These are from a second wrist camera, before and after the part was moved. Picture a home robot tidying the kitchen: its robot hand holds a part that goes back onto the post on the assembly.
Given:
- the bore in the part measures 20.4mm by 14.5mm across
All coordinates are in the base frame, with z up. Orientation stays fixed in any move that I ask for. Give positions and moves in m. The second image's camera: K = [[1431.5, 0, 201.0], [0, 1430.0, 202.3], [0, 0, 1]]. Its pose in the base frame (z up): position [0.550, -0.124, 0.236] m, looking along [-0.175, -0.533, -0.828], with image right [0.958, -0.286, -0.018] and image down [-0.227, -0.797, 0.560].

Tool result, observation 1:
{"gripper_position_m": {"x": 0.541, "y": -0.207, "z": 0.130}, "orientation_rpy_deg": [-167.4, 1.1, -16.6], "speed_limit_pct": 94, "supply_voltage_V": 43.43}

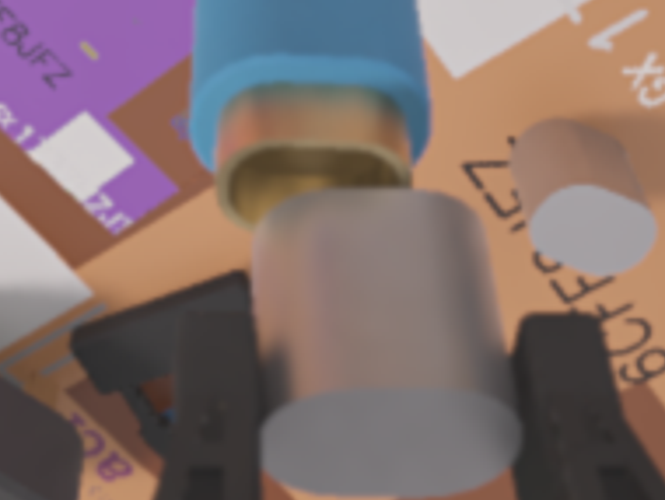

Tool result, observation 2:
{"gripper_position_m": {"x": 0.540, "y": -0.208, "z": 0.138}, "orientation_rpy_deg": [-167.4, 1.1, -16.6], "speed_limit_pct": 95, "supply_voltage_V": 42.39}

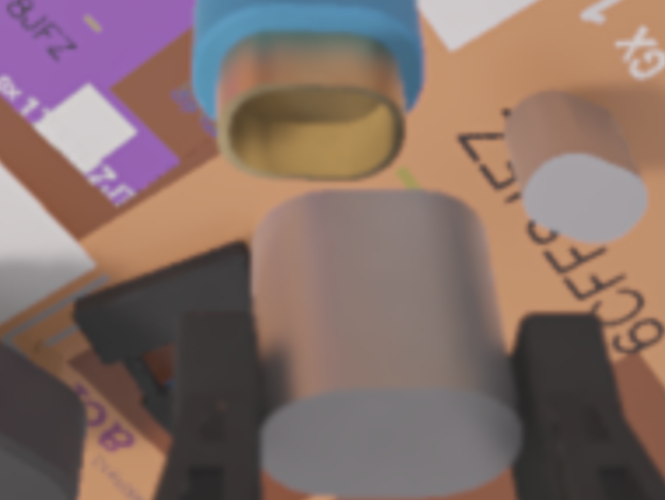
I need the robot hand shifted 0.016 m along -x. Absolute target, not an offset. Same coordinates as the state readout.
{"x": 0.524, "y": -0.208, "z": 0.138}
